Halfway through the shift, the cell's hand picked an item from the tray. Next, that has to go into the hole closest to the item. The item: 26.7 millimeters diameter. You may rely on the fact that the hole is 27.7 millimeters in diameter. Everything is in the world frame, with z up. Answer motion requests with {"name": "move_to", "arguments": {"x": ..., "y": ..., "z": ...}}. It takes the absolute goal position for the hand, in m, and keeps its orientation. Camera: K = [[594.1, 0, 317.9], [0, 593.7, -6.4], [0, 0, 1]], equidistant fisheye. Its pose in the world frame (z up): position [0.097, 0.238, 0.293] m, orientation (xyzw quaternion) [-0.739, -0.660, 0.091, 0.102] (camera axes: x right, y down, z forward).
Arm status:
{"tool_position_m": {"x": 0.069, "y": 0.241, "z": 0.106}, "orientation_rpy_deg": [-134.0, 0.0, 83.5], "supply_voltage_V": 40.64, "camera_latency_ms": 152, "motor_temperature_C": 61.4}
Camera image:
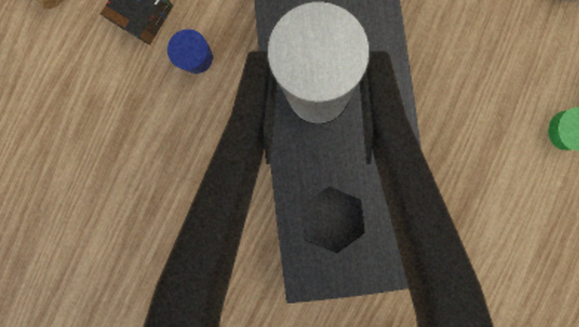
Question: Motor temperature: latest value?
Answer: 61.4 C
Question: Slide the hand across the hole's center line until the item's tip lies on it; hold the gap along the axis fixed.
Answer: {"name": "move_to", "arguments": {"x": 0.069, "y": 0.241, "z": 0.106}}
